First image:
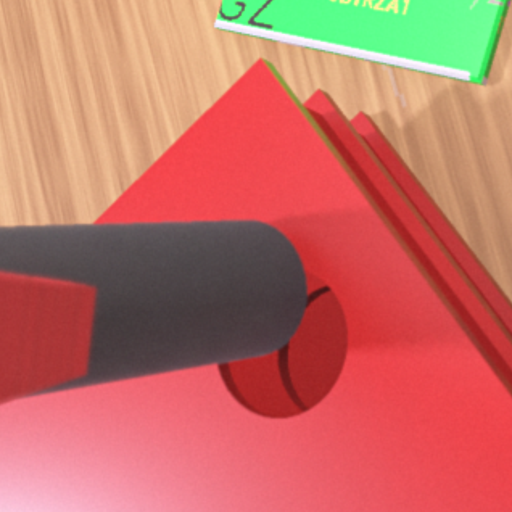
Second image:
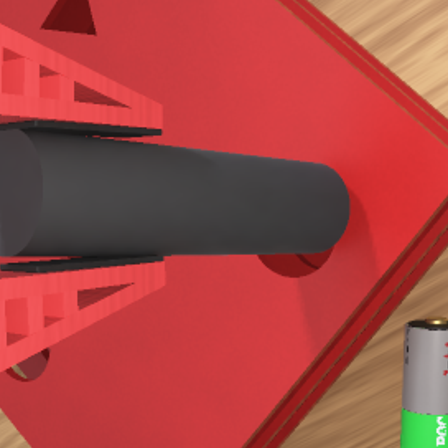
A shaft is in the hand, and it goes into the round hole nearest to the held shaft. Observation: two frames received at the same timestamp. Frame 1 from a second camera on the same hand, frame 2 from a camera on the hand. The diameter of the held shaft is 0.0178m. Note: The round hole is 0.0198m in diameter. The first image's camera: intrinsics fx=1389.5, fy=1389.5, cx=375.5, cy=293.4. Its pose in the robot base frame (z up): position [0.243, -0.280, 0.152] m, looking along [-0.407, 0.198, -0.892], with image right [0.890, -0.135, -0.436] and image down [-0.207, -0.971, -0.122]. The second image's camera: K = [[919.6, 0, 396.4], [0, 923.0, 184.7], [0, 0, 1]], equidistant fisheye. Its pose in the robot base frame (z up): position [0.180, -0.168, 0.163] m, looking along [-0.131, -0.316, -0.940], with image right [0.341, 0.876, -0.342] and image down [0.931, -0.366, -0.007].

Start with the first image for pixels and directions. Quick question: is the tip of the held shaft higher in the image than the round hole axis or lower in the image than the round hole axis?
Higher
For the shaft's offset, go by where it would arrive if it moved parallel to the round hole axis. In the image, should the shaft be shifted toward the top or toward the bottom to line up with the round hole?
Toward the bottom
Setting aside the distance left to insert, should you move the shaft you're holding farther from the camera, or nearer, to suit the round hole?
Nearer
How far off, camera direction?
4.3 mm too far from the camera.
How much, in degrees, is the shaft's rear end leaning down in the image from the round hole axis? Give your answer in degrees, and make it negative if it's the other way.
11.1
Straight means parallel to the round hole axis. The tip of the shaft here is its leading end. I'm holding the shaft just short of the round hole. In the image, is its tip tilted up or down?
Up
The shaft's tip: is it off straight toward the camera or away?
Toward, by 2.3°.
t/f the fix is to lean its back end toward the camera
true
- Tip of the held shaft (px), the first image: (249, 288)
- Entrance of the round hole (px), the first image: (280, 342)
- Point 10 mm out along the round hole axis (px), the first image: (239, 334)
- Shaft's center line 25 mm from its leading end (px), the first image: (122, 301)
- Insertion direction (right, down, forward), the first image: [0.44, 0.12, 0.89]
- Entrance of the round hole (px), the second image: (292, 228)
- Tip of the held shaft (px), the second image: (312, 207)
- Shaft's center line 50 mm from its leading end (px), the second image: (121, 198)
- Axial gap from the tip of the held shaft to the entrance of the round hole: 3.1 mm
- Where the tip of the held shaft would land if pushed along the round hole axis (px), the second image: (319, 207)
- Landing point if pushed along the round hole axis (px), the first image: (261, 291)
